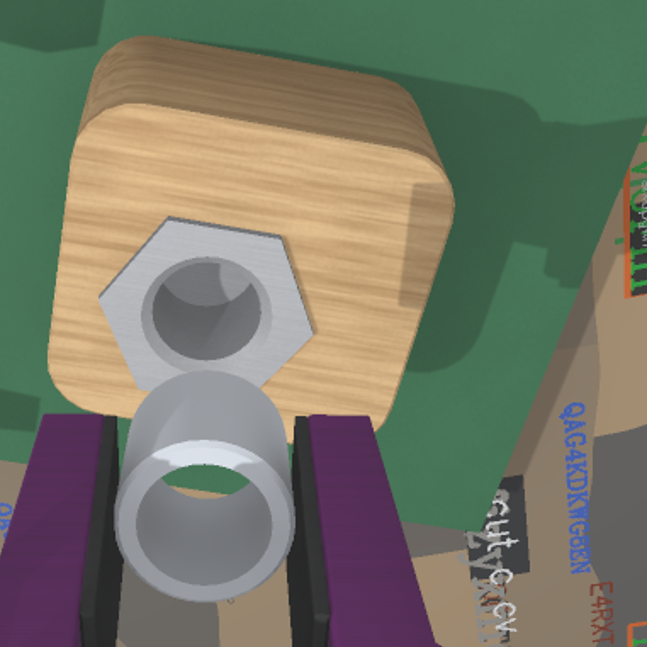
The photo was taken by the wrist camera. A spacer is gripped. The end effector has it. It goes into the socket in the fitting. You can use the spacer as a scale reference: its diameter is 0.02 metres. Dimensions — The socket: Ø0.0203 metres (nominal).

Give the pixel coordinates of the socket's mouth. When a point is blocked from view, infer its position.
(206, 317)
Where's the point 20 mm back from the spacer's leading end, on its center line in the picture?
(204, 517)
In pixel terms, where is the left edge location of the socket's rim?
(151, 317)
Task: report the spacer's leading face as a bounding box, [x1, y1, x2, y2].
[128, 370, 286, 516]
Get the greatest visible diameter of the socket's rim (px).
109 px
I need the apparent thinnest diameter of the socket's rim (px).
98 px
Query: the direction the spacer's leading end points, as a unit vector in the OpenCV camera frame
[0.04, -0.44, 0.90]
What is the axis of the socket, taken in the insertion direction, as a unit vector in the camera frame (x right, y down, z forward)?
[0.03, -0.59, 0.80]
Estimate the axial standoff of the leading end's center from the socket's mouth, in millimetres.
73.1 mm
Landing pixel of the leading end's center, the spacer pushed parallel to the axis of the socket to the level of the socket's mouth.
(208, 214)
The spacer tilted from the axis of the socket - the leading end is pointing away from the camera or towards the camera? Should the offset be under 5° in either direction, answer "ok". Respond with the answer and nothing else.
away
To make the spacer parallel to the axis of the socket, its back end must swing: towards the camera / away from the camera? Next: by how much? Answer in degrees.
away, 10°
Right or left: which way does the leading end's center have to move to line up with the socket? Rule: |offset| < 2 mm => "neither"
neither
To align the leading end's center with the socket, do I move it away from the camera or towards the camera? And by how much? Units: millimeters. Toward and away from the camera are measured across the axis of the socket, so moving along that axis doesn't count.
away, 20.1 mm
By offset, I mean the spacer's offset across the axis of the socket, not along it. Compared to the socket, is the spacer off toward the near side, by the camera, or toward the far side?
Toward the near side, 20.1 mm.
